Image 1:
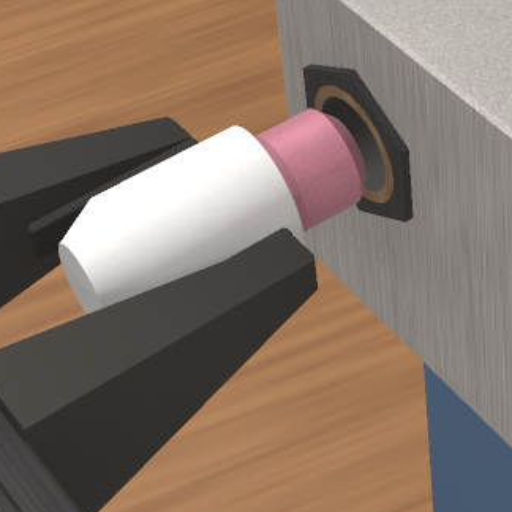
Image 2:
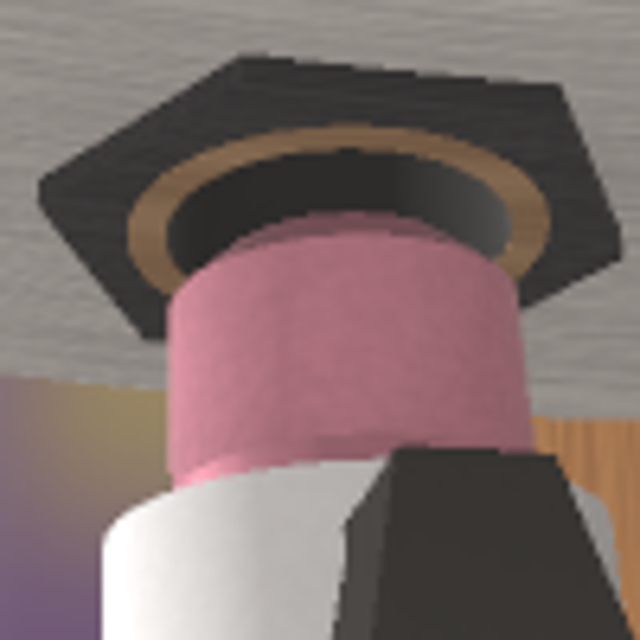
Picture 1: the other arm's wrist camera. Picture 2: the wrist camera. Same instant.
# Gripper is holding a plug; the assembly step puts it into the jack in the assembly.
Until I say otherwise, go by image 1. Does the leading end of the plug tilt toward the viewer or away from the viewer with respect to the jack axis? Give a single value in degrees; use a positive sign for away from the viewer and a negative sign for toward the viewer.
-2.9
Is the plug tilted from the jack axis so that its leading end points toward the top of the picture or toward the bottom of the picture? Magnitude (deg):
Down, 1.3°
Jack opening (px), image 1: (353, 144)
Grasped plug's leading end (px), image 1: (345, 149)
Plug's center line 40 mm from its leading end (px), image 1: (107, 274)
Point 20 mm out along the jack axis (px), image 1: (241, 206)
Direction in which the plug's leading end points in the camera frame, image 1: [0.84, -0.42, 0.34]
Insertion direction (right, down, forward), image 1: [0.81, -0.43, 0.39]
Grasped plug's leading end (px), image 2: (341, 267)
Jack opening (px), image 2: (338, 238)
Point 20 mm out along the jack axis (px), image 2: (358, 635)
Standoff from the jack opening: 1.6 mm
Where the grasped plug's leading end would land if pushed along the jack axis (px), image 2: (340, 237)
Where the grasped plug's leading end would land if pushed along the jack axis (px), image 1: (353, 144)
